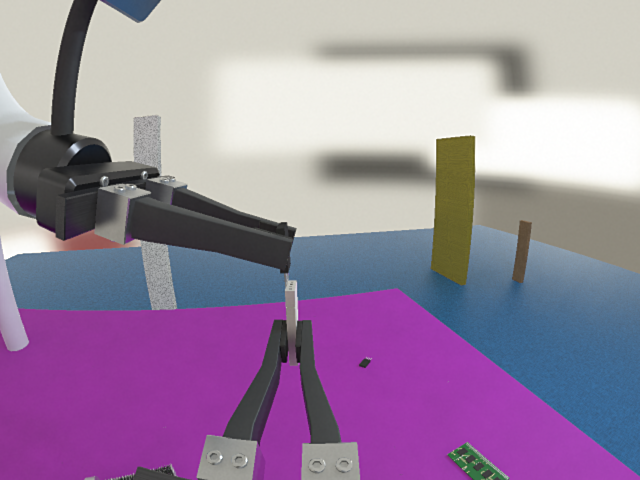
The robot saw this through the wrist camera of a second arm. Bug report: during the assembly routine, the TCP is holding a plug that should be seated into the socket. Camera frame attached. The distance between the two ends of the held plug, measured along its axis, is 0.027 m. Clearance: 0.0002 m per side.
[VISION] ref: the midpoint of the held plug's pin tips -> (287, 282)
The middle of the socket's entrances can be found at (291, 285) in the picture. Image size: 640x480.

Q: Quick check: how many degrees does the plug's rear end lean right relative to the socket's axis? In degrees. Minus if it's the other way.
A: -3

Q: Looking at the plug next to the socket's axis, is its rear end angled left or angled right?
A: left

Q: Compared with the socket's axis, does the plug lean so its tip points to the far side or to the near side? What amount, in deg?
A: 1 degree to the far side

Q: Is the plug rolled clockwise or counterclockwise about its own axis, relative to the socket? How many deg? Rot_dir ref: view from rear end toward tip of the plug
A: 0 degrees

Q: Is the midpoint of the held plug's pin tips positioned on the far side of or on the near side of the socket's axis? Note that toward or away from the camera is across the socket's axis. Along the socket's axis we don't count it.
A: far side

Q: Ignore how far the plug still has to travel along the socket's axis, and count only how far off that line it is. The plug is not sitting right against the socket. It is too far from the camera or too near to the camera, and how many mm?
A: Too far from the camera, by 1.8 mm.

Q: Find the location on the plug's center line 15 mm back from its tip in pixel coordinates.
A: (284, 251)

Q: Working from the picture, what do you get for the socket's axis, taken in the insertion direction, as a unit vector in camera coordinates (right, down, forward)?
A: [0.01, 0.97, 0.23]

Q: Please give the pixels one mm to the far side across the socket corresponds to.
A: 0.9

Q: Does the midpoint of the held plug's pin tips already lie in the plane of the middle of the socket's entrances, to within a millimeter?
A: yes

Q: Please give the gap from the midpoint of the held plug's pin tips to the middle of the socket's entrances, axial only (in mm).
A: 0.6

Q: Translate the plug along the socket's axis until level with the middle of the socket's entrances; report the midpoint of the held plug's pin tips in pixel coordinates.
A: (287, 283)

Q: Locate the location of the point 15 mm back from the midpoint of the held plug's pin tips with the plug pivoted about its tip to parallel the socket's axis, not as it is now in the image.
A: (285, 250)
